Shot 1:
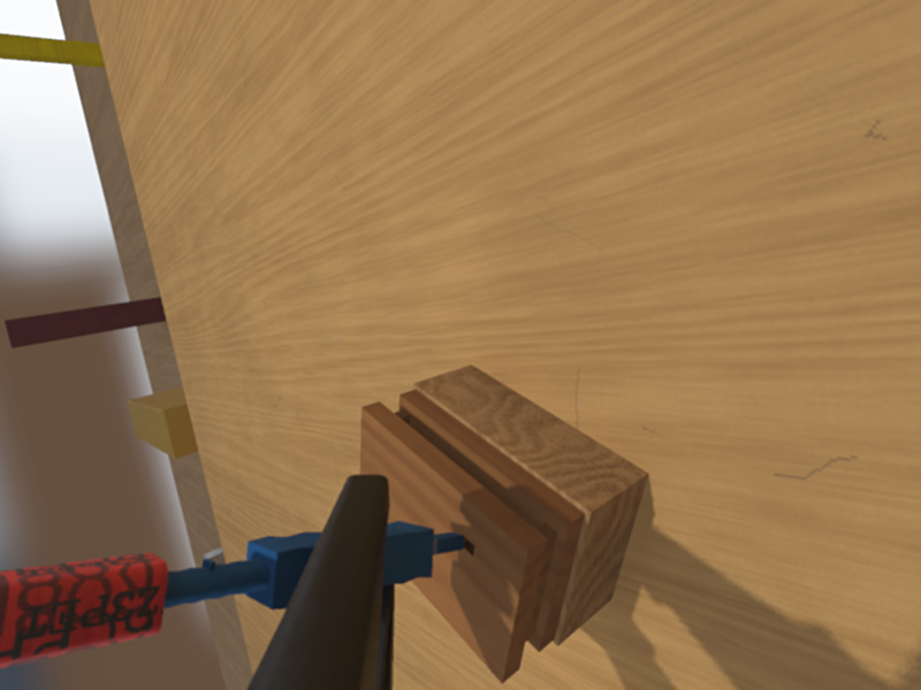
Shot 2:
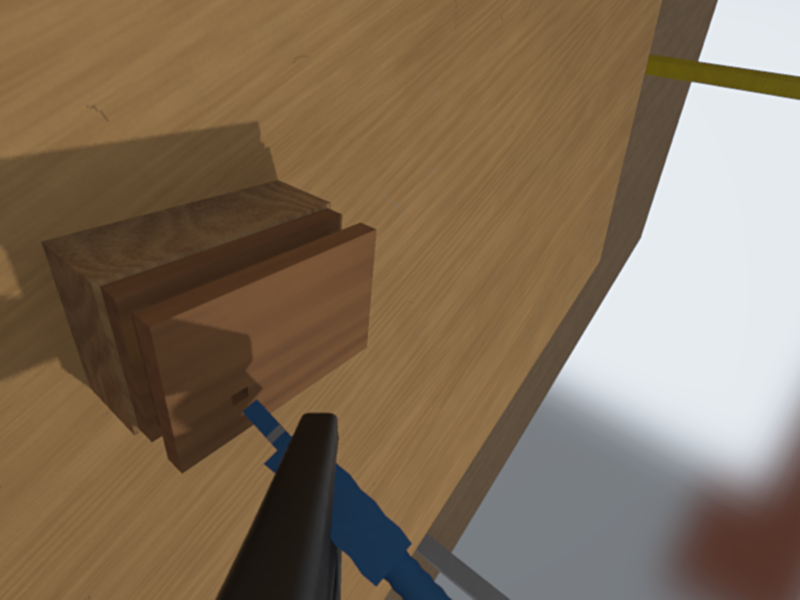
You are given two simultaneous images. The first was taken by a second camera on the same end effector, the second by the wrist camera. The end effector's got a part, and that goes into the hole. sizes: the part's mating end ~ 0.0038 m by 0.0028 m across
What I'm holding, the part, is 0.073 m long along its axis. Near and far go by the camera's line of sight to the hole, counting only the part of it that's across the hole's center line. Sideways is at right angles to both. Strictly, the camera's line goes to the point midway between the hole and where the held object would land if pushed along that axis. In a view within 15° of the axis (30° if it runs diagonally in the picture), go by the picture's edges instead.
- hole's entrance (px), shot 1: (467, 545)
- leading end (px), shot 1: (457, 540)
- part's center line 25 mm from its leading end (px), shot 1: (353, 558)
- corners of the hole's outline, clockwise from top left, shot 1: (461, 533), (474, 546), (473, 556), (460, 544)
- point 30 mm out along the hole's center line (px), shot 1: (336, 623)
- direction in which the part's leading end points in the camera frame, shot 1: [0.70, 0.15, 0.69]
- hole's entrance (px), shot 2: (240, 396)
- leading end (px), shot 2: (250, 406)
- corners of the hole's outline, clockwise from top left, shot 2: (231, 396), (247, 386), (248, 396), (232, 406)
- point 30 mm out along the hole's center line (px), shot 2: (344, 480)
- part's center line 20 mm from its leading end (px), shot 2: (315, 476)
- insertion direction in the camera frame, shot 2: [-0.78, -0.39, 0.49]
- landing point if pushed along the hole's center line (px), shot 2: (244, 400)
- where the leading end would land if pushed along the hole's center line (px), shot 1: (465, 535)
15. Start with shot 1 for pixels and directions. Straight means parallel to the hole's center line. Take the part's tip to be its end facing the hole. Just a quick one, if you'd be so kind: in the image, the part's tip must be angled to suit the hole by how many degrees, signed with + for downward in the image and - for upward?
-14°
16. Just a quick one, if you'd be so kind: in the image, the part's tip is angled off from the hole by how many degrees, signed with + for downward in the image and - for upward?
+14°
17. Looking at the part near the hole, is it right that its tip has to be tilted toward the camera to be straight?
Yes
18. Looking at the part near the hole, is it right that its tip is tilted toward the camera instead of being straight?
No
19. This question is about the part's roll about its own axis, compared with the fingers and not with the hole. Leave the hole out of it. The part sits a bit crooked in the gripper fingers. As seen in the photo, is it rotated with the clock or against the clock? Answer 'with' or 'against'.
against
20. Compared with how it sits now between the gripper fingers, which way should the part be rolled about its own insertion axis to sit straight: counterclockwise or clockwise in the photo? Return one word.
clockwise
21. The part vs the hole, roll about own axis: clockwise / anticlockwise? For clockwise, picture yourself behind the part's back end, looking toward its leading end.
anticlockwise
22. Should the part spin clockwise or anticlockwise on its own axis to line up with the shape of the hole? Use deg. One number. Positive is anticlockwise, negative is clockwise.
-27
